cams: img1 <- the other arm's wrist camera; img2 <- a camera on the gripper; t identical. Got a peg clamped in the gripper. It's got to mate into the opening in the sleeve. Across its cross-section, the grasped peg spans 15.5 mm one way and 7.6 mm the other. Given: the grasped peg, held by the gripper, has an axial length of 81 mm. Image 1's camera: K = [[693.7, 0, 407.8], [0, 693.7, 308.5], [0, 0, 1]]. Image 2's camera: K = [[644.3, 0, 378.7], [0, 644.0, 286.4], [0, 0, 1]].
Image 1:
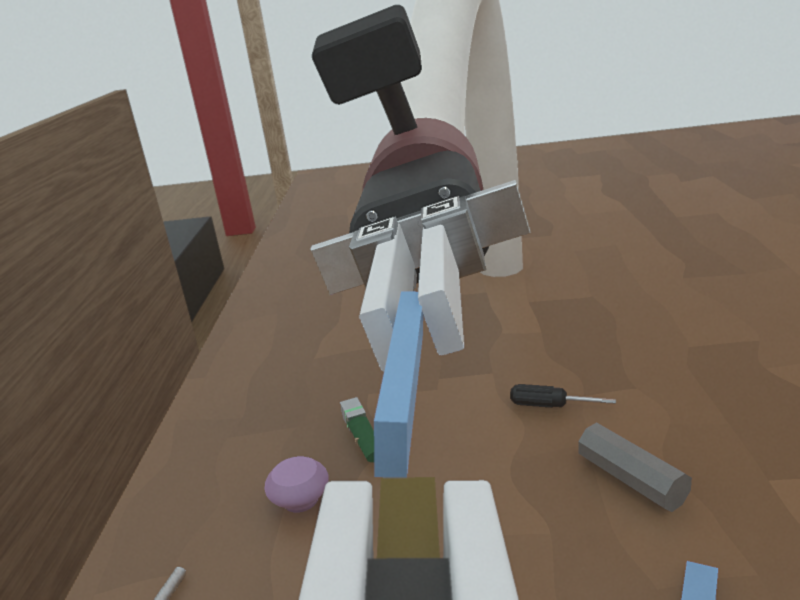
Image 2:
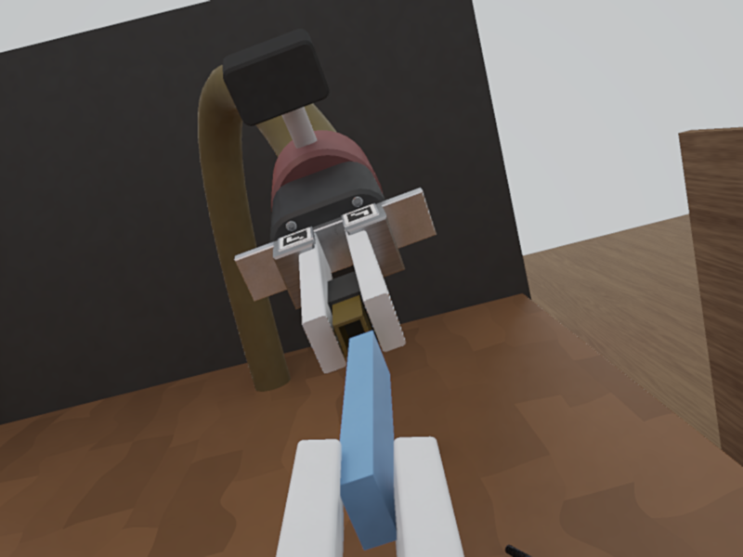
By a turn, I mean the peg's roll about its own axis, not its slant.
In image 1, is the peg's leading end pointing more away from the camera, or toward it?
Toward

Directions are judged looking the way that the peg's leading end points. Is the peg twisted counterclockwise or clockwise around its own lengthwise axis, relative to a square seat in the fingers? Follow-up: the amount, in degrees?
Counterclockwise, 19.6°

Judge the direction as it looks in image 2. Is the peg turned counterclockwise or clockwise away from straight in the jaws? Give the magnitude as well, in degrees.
Counterclockwise, 19.6°
